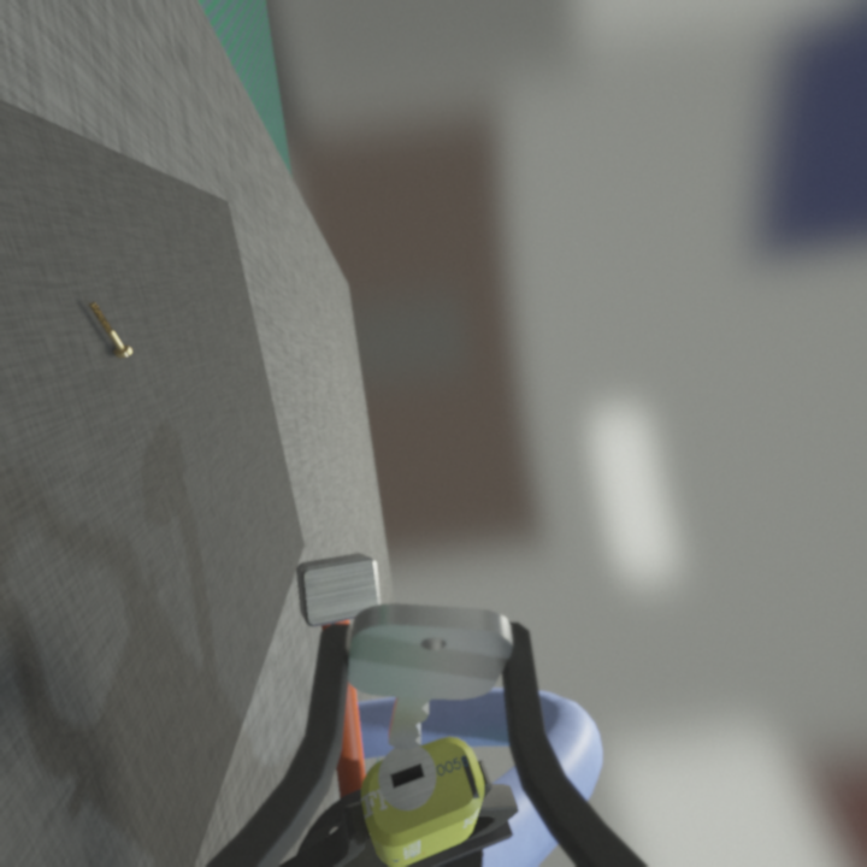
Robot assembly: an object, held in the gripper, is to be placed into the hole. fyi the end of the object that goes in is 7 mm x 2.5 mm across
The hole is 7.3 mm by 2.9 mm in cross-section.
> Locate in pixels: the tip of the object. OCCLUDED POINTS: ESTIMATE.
(403, 743)
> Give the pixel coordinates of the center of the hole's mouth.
(407, 775)
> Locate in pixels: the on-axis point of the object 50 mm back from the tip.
(434, 627)
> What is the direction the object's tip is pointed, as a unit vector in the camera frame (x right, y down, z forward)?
[-0.13, 0.74, 0.66]
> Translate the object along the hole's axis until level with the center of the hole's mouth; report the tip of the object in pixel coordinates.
(404, 758)
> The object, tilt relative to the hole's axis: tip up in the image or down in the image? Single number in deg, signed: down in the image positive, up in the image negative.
2
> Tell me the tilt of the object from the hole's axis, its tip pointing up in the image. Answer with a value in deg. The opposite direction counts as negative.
-2
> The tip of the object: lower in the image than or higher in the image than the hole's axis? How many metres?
higher, 0.004 m
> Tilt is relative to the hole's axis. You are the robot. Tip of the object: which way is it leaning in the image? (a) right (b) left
b
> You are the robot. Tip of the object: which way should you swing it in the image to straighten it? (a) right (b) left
a
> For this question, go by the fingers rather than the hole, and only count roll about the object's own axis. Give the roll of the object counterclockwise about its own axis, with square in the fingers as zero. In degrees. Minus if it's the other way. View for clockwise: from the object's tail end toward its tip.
0
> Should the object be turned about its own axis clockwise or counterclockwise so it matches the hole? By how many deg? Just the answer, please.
counterclockwise, 18°
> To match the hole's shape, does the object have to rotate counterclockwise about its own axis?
yes
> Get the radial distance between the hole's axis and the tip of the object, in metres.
0.004 m
